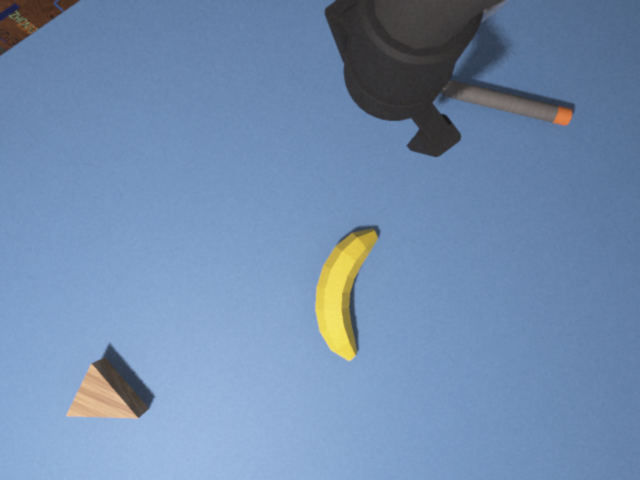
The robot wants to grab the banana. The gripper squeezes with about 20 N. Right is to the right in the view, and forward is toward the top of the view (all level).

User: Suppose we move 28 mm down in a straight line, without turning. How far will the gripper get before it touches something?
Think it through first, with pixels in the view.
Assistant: Path of the gripper's tip: (381, 102) to (377, 111)
Height above the table: 90 mm to 63 mm
Nothing is in the way.
Answer: All the way
